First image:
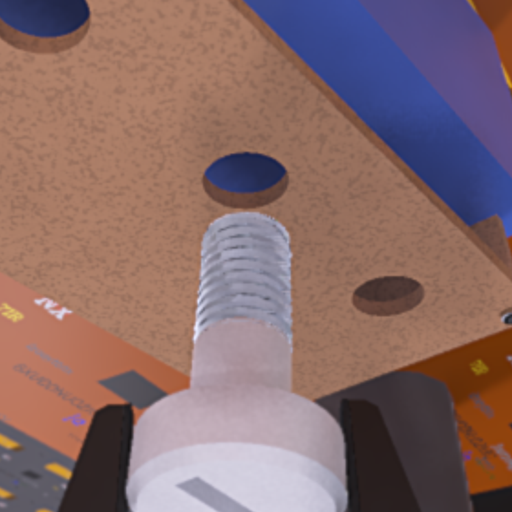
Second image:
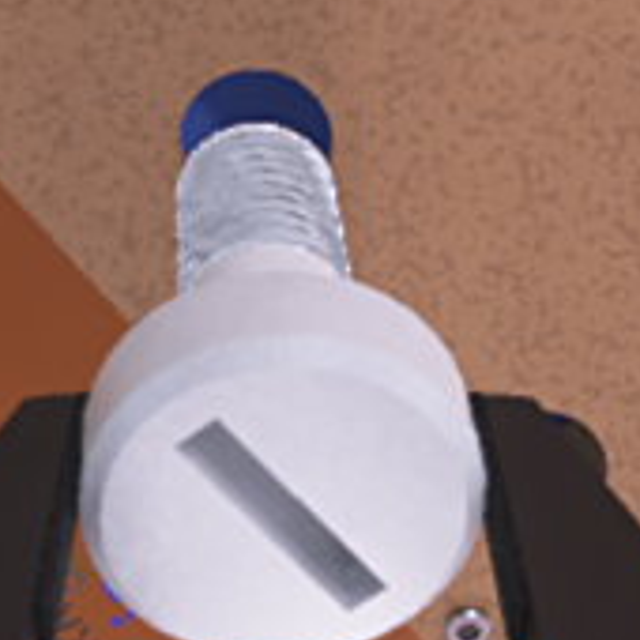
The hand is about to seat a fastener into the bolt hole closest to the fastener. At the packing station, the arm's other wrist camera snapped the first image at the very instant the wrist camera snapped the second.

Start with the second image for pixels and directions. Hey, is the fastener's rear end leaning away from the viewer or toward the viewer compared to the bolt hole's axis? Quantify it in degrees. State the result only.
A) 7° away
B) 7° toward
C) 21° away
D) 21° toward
A
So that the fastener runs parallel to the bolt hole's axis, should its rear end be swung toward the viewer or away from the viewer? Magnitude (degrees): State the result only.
toward, 7°
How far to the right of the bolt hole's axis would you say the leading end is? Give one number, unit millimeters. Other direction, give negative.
0.1
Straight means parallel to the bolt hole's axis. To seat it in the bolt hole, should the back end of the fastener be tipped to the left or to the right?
left
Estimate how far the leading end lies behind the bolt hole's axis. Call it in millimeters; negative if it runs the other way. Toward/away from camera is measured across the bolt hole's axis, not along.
0.0
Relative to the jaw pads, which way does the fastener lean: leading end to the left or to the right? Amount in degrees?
left, 3°
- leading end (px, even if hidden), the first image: (246, 240)
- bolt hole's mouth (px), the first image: (245, 181)
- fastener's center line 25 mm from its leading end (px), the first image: (242, 355)
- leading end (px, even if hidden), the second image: (255, 192)
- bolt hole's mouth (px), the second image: (255, 143)
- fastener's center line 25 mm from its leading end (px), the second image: (267, 329)
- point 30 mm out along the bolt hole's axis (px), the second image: (252, 258)
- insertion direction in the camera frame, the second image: [0.00, -0.41, 0.91]
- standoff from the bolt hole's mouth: 13.9 mm
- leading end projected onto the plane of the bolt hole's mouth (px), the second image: (256, 143)
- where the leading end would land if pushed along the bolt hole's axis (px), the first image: (245, 181)
